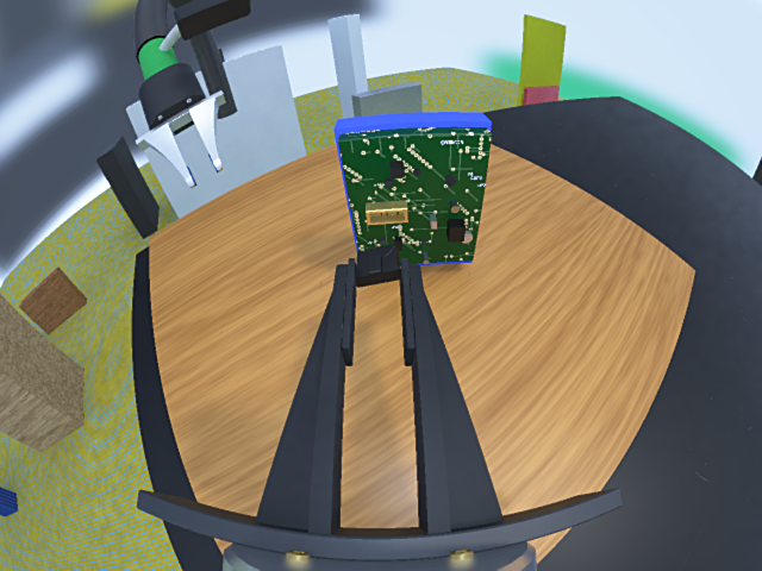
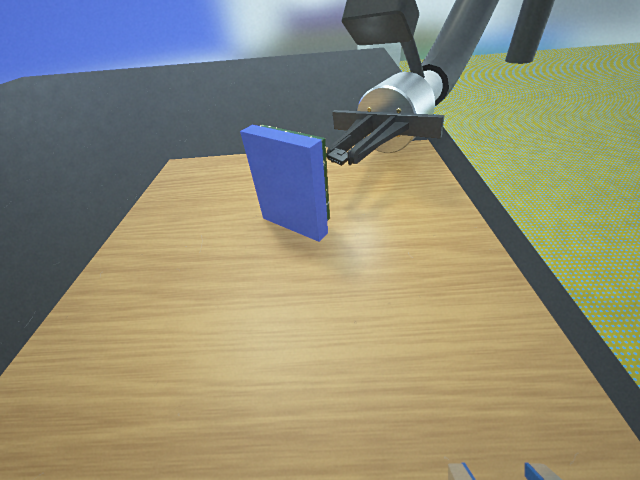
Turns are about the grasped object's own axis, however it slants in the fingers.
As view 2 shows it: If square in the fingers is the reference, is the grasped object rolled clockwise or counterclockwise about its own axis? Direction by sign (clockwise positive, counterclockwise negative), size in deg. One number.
16
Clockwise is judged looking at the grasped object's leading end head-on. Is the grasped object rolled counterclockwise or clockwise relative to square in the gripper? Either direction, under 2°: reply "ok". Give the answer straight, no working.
clockwise
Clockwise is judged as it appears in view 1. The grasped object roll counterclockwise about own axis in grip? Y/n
yes
